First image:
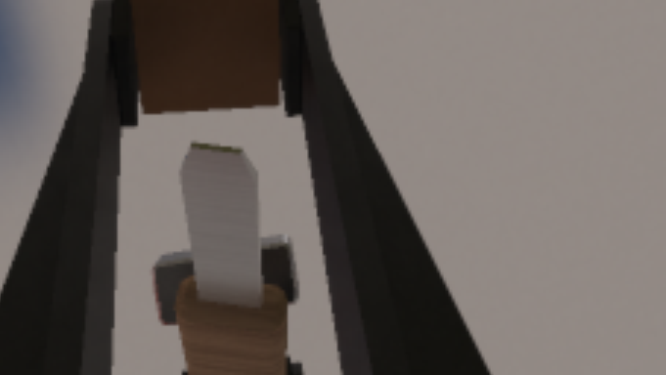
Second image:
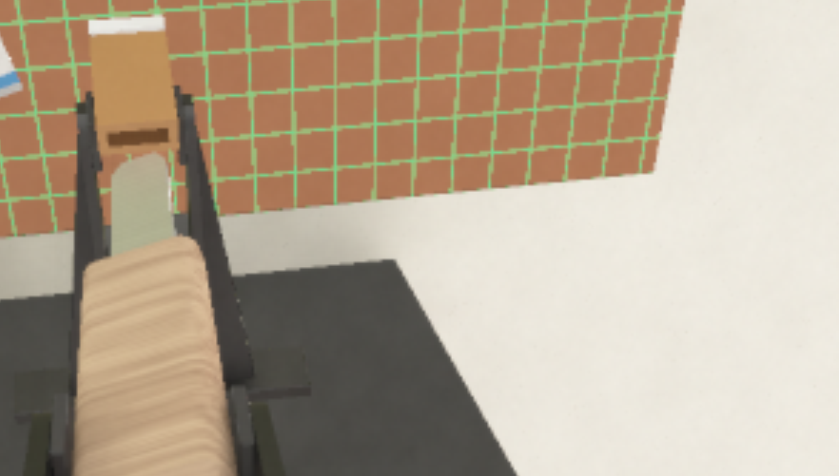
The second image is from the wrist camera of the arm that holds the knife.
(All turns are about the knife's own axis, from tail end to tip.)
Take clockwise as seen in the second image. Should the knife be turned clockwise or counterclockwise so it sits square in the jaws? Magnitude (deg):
17.1 degrees clockwise

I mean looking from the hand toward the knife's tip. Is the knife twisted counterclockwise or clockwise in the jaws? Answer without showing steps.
Counterclockwise

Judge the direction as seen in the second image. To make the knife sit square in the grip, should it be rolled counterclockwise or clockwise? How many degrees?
17.1 degrees clockwise

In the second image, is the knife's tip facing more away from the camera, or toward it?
Away

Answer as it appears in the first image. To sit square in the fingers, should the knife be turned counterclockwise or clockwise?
Counterclockwise
